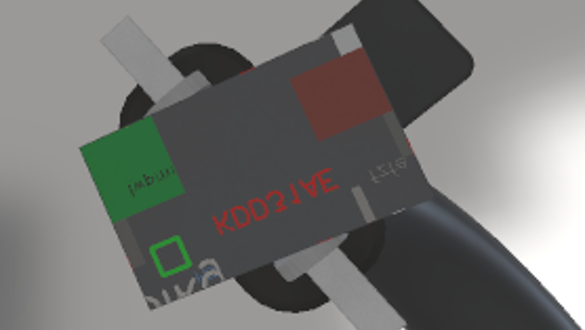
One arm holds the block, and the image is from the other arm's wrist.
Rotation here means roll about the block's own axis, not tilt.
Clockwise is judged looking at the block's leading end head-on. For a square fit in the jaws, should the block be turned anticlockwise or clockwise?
Anticlockwise

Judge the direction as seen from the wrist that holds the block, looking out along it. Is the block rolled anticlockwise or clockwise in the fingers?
Anticlockwise

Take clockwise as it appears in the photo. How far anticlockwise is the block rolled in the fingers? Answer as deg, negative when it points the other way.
-17

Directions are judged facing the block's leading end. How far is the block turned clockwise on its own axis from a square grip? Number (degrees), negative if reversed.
+17
